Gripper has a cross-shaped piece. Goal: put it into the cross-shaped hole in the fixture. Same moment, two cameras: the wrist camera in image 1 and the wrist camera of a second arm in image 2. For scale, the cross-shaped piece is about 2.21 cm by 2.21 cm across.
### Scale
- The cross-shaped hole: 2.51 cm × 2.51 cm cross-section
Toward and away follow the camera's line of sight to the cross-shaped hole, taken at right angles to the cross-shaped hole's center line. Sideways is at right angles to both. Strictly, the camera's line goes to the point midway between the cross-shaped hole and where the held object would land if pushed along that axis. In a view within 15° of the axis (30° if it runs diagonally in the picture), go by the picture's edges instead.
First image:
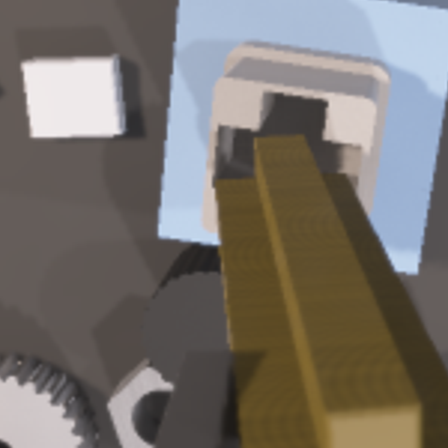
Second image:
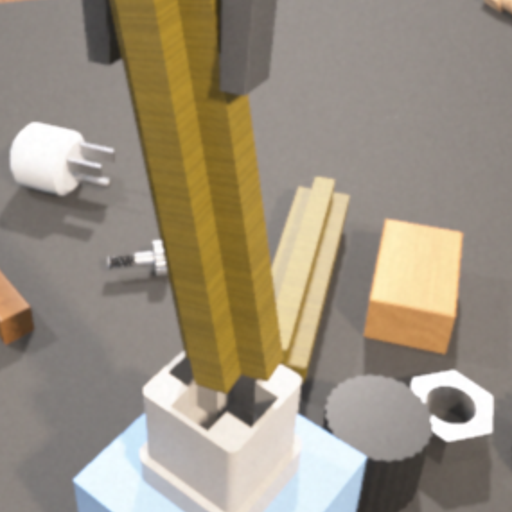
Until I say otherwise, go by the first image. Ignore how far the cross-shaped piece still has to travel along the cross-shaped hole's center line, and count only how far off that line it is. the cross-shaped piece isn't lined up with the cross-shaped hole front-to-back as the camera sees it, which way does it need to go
forward, toward the camera
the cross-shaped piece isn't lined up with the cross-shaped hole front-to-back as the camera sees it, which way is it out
back, away from the camera
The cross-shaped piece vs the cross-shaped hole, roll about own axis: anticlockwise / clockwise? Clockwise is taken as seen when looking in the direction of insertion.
Anticlockwise
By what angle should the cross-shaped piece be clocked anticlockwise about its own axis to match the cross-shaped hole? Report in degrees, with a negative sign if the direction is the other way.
-9.2
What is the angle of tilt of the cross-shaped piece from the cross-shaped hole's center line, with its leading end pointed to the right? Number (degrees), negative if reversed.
-10.5
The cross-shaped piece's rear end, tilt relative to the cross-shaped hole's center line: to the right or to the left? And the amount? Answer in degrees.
Right, 10.5°
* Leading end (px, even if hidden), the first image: (281, 198)
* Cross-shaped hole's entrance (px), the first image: (286, 166)
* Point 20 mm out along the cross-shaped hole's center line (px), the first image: (273, 196)
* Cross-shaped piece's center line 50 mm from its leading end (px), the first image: (313, 308)
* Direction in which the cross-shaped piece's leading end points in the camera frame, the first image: [-0.16, -0.33, 0.93]
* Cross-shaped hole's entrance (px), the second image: (222, 385)
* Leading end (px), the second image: (233, 360)
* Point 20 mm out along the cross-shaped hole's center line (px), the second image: (223, 326)
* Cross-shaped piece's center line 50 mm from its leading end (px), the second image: (202, 179)
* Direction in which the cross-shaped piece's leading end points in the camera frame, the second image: [0.17, 0.85, 0.51]
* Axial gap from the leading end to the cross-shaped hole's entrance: 4.8 mm
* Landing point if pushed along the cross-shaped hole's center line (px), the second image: (233, 373)
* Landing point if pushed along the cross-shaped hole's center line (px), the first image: (284, 191)
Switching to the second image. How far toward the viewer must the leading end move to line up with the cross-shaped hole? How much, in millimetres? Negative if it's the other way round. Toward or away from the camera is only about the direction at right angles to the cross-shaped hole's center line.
3.6
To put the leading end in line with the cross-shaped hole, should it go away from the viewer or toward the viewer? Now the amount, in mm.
Toward, 3.6 mm
